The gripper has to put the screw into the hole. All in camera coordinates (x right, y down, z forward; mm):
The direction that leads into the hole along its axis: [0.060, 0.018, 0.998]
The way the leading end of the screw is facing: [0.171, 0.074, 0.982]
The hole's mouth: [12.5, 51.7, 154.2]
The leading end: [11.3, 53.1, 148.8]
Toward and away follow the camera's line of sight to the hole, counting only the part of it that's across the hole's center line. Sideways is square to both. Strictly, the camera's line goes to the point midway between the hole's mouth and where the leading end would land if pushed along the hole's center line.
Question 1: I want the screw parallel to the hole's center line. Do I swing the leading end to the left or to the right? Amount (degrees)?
left, 6°

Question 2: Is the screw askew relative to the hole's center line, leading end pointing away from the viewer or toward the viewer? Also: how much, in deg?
away, 4°

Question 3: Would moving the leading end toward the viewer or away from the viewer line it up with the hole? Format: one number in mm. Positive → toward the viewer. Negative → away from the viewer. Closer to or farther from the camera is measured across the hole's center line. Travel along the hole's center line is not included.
1

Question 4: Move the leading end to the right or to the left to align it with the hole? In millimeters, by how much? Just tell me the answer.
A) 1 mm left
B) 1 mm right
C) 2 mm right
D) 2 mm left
B
